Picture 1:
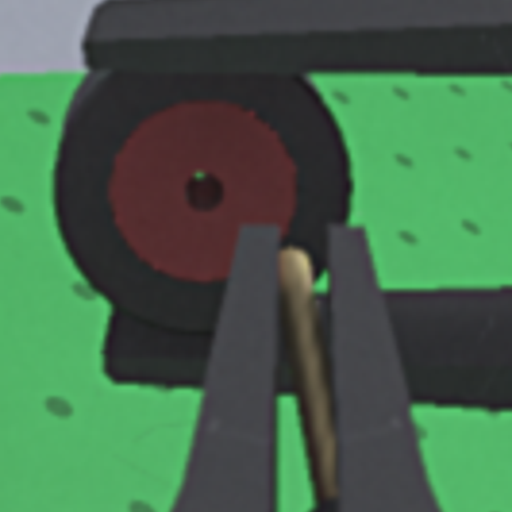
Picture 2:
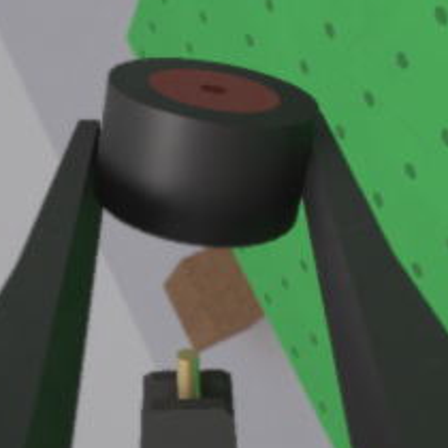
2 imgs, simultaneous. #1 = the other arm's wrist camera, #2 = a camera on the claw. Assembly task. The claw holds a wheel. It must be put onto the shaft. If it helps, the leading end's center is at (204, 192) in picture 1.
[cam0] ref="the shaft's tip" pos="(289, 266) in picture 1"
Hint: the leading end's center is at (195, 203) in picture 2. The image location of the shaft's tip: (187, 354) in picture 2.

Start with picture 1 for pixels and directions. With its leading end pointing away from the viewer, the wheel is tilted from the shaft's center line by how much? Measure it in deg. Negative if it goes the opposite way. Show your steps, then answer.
Leading end at (204, 192)
20 mm back along its center line: (198, 159)
If it were straight, that would be at (197, 134)
The difference has a component of 24.3 px away from the viewer
At about 7.0 px/mm, that's 24.3 / 7.0 = 3.5 mm
Its back end leans asin(3.5 / 20) = 10° that way, so its leading end points toward the viewer
So: -10
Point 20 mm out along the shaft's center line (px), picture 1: (275, 195)
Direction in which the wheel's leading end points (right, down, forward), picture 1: [0.10, 0.25, -0.96]
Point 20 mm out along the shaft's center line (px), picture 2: (185, 255)
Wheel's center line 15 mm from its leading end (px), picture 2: (208, 126)
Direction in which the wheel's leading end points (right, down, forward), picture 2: [-0.16, 0.93, 0.33]
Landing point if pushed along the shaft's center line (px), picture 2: (198, 330)
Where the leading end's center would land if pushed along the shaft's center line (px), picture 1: (214, 285)
